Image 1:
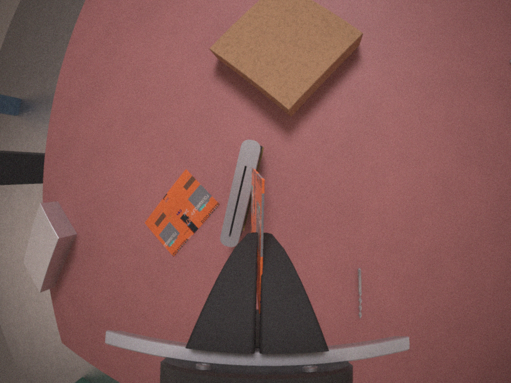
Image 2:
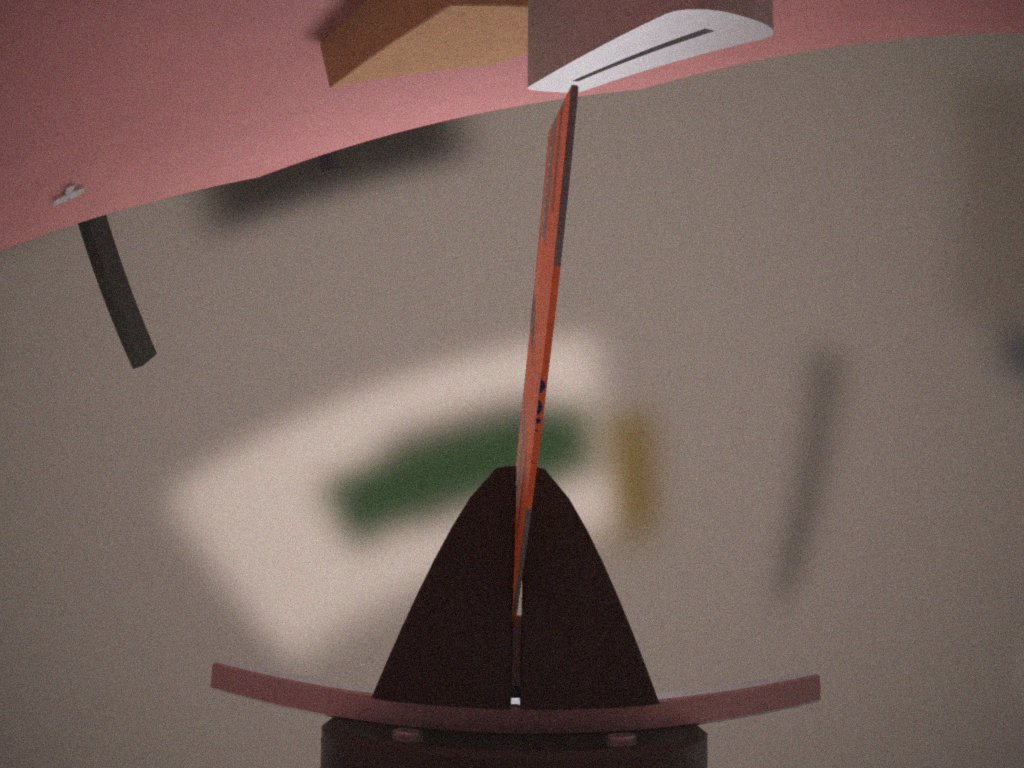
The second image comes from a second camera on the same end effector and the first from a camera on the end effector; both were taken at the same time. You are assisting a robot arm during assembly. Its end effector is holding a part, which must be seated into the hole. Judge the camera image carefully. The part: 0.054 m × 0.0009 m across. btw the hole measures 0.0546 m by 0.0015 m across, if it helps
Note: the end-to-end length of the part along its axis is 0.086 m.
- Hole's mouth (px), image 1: (237, 202)
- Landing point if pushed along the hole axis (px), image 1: (252, 203)

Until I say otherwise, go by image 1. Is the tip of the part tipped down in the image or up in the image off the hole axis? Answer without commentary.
Up

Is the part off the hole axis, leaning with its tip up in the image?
Yes
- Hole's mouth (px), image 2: (624, 60)

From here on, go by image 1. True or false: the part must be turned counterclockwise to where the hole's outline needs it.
False

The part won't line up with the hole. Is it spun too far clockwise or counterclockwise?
It's spun 13° too far counterclockwise.
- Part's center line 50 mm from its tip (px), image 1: (256, 226)
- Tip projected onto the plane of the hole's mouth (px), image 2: (559, 55)
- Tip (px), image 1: (251, 206)

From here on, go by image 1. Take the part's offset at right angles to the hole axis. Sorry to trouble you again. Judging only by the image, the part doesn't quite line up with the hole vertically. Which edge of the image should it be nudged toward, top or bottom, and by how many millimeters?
Top, 1.3 mm

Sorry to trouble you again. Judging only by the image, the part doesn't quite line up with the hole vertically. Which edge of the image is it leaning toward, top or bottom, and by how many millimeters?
Bottom, 1.3 mm
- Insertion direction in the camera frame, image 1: [0.02, -0.10, 0.99]
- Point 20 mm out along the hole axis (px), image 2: (621, 170)
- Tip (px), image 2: (559, 114)

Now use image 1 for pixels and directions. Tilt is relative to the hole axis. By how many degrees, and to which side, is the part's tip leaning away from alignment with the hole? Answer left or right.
4 degrees, left

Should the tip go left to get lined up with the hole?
Yes

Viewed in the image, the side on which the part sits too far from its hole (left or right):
Right
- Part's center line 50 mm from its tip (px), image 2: (531, 388)
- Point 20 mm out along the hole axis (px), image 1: (234, 206)
